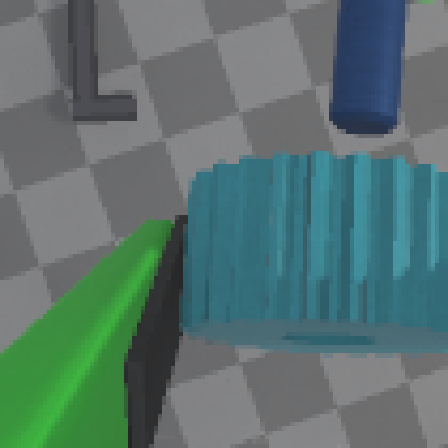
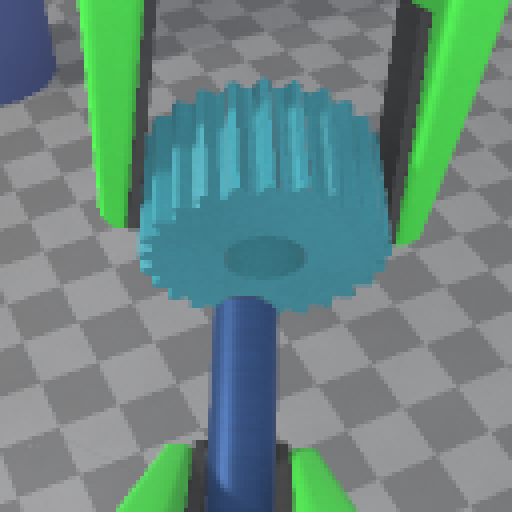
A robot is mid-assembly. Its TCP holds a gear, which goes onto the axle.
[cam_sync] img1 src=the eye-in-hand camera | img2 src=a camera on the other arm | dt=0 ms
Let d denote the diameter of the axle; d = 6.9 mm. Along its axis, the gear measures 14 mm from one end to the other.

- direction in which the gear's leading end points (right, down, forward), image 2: [-0.01, 0.93, -0.38]
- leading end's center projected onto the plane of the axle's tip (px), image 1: [341, 125]
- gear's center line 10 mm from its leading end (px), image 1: [331, 297]
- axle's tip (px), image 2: [245, 308]
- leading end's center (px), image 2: [265, 258]
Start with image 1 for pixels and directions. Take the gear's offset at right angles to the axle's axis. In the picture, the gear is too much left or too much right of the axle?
Too much left
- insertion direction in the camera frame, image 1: [0.11, -0.98, 0.17]
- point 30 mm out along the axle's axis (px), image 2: [249, 97]
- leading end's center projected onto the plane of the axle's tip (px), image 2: [264, 311]
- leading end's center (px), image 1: [335, 192]
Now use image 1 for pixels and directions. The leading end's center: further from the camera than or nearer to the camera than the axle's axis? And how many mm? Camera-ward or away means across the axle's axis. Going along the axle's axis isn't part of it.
0.1 mm further
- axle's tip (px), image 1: [362, 127]
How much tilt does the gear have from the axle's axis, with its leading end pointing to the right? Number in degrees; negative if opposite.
-3
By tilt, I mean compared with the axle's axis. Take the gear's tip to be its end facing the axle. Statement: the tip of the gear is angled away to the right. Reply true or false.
false
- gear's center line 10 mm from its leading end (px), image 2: [261, 184]
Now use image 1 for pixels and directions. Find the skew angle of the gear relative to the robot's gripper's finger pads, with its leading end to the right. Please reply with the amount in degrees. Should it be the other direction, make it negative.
0
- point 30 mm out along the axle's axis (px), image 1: [332, 441]
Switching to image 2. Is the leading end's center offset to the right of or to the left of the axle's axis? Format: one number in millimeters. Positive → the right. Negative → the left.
2.0
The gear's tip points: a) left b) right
b
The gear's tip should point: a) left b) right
a
